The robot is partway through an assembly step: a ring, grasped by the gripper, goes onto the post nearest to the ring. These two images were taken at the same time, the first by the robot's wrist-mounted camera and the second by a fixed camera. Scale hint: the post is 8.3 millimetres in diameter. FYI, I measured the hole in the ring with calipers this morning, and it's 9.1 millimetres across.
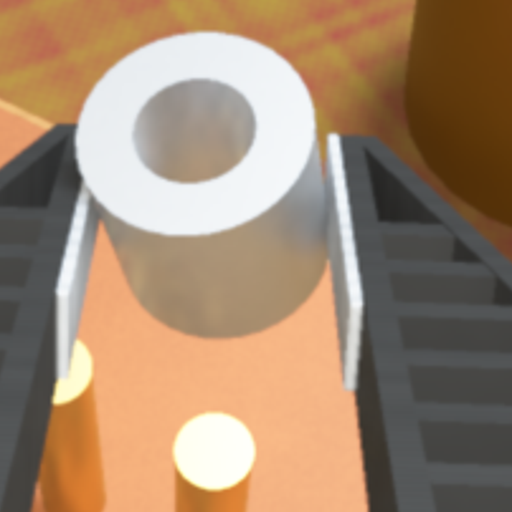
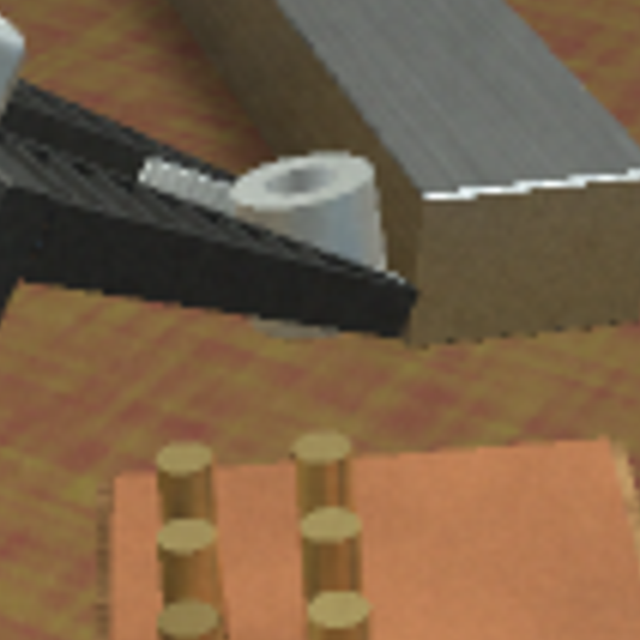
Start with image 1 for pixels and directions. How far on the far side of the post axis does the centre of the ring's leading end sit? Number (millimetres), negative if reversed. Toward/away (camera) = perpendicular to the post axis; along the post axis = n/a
0.0
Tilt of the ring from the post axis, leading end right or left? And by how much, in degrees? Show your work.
Leading end at [226, 244]
10 mm back along its center line: [209, 183]
If it were straight, that would be at [229, 182]
The difference has a component of 20.6 px left
At about 13.15 px/mm, that's 20.6 / 13.15 = 1.6 mm
Its tail end leans asin(1.6 / 10) = 9° that way, so its leading end points right
So: 9° right
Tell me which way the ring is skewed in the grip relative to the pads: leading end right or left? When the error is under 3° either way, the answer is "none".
right
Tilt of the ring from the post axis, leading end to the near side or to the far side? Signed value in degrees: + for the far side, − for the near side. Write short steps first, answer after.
Leading end at [226, 244]
10 mm back along its center line: [209, 183]
If it were straight, that would be at [229, 182]
The difference has a component of 1.6 px to the near side
At about 11.21 px/mm, that's 1.6 / 11.21 = 0.1 mm
Its tail end leans asin(0.1 / 10) = 1° that way, so its leading end points to the far side
So: +1
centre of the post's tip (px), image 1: [214, 450]
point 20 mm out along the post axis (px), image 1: [218, 374]
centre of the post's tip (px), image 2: [338, 608]
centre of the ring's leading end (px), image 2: [320, 312]
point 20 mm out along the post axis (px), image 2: [331, 485]
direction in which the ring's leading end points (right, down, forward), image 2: [0.23, 0.88, 0.43]
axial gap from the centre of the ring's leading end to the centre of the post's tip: 46.0 mm
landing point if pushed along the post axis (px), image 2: [338, 608]
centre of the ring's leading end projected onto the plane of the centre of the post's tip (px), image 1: [214, 451]
